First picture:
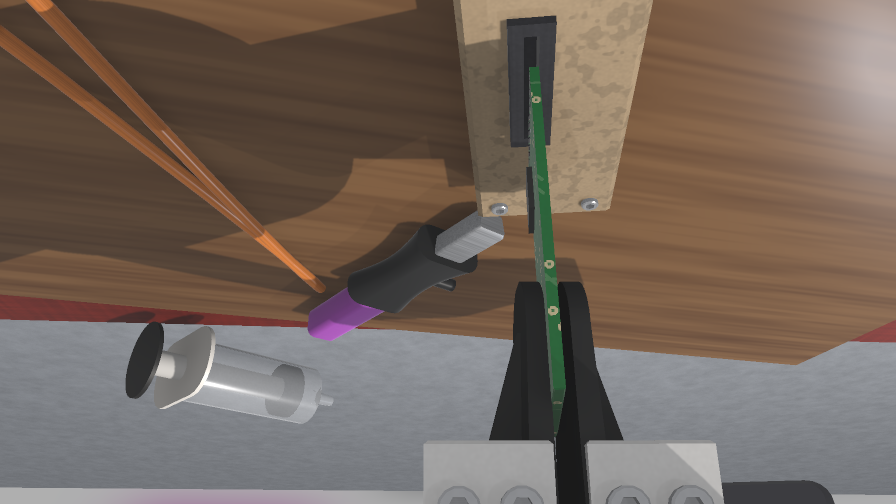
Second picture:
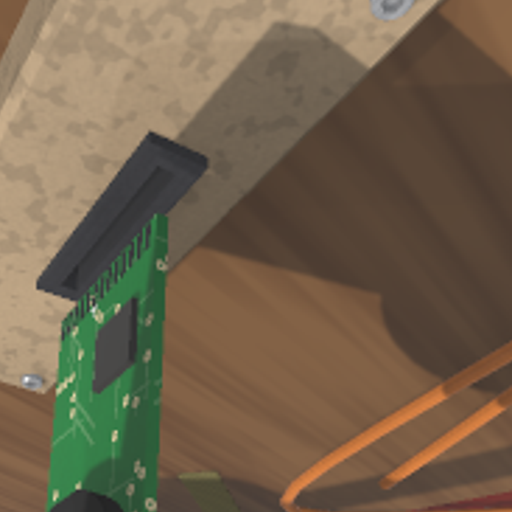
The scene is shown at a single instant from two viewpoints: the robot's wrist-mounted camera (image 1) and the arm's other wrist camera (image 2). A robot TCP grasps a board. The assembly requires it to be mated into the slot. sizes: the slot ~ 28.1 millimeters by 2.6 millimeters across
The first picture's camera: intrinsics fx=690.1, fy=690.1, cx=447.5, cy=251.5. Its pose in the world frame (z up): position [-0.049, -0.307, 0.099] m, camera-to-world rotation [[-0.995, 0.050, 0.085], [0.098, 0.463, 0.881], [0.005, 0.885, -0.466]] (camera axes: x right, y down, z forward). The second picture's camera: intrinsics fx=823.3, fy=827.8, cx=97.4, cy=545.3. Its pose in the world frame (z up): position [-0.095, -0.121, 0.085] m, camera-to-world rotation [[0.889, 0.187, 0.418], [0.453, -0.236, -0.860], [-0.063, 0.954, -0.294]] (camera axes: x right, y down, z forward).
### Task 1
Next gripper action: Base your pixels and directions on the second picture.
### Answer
It's lined up and straight, so slide it straight in.

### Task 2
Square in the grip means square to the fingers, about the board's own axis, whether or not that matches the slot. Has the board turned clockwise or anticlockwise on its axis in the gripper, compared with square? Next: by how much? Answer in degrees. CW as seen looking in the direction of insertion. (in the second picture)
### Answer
6.4 degrees anticlockwise

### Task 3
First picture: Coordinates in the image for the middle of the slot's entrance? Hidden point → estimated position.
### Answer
x=531, y=92

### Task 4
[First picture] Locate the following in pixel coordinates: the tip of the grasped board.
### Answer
x=533, y=118

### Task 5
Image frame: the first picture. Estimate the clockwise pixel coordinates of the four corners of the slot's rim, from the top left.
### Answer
x=523, y=37, x=539, y=36, x=537, y=138, x=524, y=138

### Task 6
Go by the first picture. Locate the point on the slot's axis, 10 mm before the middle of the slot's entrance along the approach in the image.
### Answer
x=534, y=135

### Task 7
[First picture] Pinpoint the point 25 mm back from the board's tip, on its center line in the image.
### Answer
x=542, y=238

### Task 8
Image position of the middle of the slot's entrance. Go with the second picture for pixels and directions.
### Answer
x=112, y=235

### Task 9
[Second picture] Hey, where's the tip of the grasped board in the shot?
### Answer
x=109, y=273

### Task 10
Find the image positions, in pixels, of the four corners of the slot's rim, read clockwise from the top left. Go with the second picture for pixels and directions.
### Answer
x=157, y=166, x=176, y=174, x=76, y=290, x=60, y=285

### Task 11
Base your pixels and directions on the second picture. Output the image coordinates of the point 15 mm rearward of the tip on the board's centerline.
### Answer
x=103, y=374

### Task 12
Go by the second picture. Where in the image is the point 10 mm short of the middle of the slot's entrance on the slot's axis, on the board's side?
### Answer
x=107, y=300

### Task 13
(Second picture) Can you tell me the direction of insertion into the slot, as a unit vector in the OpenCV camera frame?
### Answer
[0.06, -0.95, 0.29]

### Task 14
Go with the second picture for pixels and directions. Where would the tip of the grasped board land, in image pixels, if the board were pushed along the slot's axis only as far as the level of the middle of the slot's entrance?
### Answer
x=112, y=235

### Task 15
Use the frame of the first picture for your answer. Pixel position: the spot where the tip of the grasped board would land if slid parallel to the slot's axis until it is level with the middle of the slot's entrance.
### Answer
x=531, y=92
